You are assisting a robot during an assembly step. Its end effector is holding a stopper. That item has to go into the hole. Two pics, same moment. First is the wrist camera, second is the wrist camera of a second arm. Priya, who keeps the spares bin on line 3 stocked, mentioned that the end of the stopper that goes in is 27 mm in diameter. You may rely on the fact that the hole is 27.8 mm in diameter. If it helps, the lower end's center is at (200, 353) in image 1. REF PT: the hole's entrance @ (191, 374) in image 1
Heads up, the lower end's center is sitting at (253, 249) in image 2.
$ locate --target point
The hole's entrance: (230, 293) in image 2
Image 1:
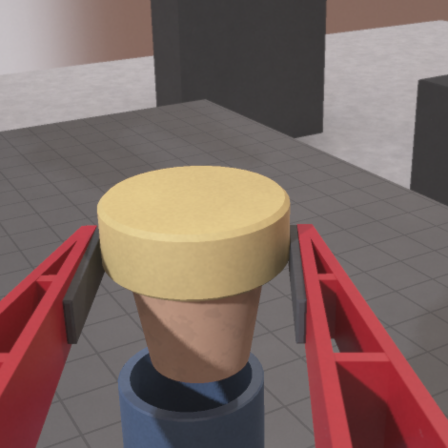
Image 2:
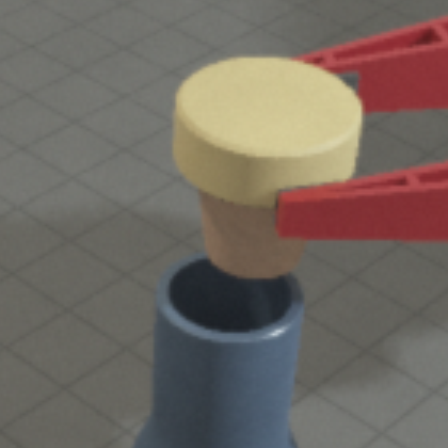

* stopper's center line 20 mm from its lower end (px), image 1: (196, 271)
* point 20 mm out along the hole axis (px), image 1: (187, 296)
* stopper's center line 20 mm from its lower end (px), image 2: (261, 171)
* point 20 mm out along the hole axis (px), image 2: (236, 218)
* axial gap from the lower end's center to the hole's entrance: 9 mm
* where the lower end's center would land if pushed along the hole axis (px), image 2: (250, 282)
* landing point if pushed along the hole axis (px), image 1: (201, 388)
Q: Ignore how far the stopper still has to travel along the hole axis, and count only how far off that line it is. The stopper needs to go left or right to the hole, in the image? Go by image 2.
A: Left
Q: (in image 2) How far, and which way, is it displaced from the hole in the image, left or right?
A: 4 mm right
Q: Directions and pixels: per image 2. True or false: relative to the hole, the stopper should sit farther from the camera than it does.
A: False
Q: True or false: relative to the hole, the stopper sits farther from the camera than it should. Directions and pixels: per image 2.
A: True
